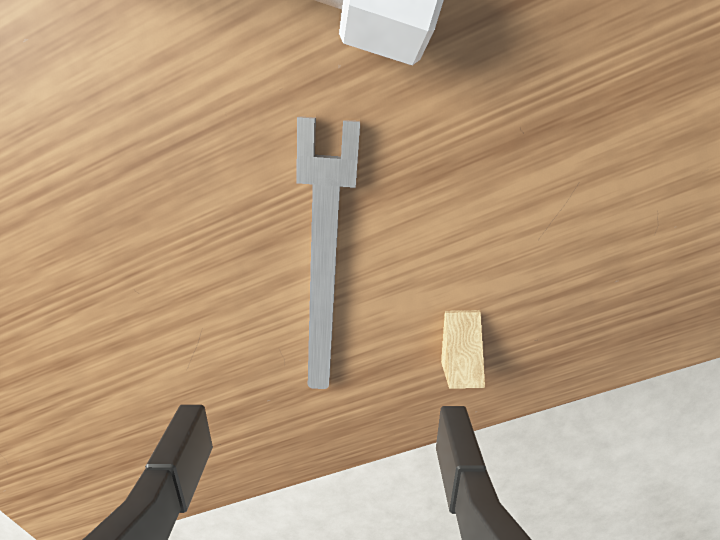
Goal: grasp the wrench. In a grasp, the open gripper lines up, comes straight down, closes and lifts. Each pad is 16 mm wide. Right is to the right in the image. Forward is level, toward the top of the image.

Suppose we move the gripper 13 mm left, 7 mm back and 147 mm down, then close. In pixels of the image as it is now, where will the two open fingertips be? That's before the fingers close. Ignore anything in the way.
[268, 260] and [376, 261]

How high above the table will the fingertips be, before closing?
6 mm

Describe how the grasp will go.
It's held firmly, and lifts cleanly.

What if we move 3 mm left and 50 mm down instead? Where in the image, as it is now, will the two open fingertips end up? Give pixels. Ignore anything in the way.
[241, 335] and [408, 336]

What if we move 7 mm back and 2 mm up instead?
[210, 447] and [437, 448]

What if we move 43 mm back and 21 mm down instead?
[244, 465] and [419, 466]

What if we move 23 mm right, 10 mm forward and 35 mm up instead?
[250, 517] and [573, 518]
